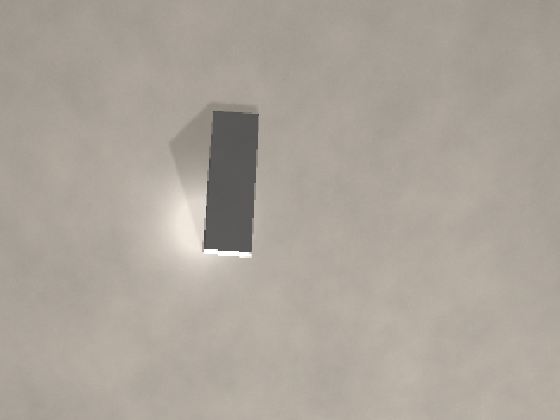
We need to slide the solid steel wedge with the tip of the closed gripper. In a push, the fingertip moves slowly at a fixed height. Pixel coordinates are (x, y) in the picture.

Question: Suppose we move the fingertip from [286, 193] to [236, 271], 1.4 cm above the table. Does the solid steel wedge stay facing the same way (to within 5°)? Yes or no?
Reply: No

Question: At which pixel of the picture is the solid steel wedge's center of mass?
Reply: [229, 204]

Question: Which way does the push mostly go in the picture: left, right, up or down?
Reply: down
